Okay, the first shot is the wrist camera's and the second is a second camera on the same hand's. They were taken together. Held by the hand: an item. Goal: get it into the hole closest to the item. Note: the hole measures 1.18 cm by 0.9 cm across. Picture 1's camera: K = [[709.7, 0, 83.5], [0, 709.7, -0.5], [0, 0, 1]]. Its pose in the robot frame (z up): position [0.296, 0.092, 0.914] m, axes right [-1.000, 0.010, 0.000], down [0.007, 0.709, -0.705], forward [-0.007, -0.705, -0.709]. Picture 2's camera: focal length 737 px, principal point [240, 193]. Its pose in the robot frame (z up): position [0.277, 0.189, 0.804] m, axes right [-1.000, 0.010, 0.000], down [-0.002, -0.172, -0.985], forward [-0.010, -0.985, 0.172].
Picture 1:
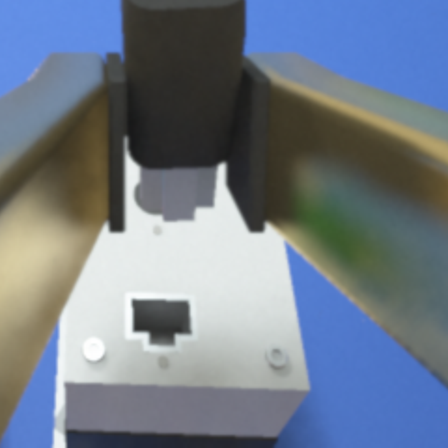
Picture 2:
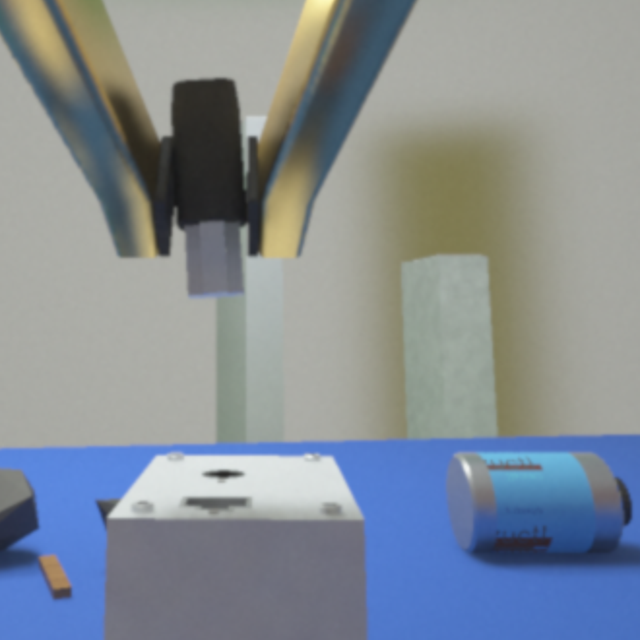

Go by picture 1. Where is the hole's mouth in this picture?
[161, 316]
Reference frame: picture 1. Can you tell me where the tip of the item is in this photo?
[175, 192]
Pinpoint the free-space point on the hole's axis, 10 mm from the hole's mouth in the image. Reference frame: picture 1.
[165, 295]
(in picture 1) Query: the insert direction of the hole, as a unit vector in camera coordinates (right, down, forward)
[0.00, 0.70, 0.71]
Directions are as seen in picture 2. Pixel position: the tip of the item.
[216, 296]
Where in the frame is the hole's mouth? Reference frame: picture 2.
[216, 501]
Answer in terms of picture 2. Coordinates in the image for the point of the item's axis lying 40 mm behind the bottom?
[205, 115]
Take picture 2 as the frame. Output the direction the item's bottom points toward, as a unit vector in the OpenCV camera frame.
[0.07, 0.97, -0.23]
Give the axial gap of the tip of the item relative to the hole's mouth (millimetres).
39.8 mm
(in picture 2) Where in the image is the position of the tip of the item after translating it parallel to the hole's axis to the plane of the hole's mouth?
[215, 496]
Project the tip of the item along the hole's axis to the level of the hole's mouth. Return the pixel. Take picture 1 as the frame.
[157, 292]
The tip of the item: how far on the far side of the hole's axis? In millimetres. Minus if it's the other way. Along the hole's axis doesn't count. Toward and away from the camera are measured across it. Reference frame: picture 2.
4.7
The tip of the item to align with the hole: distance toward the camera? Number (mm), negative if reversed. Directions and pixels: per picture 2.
4.7
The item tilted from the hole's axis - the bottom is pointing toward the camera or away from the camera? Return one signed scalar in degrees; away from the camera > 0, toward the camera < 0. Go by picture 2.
-3.3
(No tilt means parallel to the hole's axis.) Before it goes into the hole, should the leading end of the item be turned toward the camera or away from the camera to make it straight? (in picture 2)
away
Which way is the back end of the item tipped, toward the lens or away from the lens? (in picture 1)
Away from the lens
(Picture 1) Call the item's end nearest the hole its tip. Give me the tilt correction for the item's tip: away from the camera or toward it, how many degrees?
Away from the camera, 2.1°
